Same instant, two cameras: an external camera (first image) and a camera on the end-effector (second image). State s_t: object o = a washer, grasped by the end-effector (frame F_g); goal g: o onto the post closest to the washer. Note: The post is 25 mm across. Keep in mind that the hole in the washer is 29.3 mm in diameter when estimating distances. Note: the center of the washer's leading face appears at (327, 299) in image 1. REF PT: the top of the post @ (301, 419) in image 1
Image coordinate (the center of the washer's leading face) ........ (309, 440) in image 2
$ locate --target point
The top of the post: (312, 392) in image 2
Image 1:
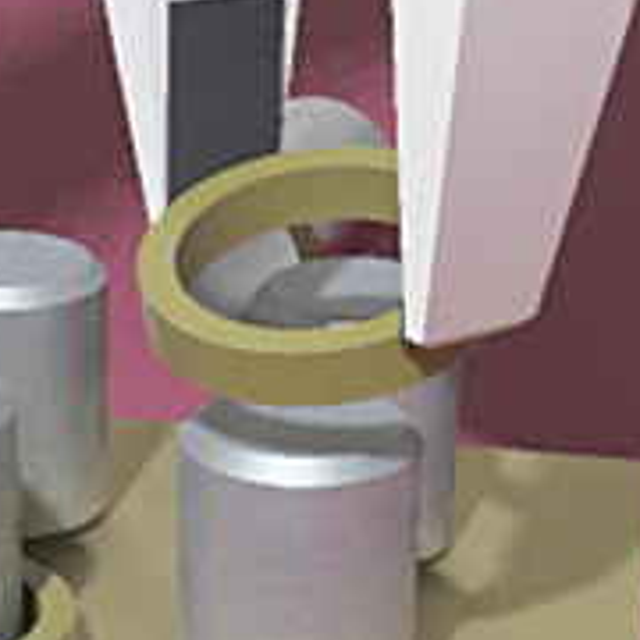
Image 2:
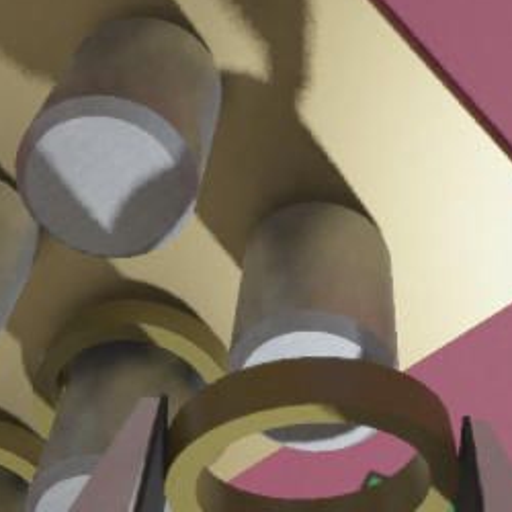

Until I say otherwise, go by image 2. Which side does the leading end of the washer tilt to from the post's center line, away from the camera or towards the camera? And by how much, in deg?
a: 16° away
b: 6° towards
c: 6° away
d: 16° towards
d

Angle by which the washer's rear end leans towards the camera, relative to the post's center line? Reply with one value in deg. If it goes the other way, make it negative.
-16

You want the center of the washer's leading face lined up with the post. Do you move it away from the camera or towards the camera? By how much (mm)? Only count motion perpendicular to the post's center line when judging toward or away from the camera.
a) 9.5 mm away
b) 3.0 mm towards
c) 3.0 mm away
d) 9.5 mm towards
c

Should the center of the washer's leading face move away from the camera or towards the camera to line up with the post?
away

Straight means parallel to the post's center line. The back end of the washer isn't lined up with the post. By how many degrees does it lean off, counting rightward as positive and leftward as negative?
+7°
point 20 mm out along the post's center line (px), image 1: (307, 230)
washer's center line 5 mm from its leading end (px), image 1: (321, 257)
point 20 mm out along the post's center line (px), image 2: (307, 505)
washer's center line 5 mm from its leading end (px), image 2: (312, 477)
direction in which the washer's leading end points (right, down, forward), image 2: [-0.03, -0.60, 0.80]
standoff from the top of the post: 12.2 mm
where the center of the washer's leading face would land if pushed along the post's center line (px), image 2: (311, 375)
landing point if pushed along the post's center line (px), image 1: (323, 412)
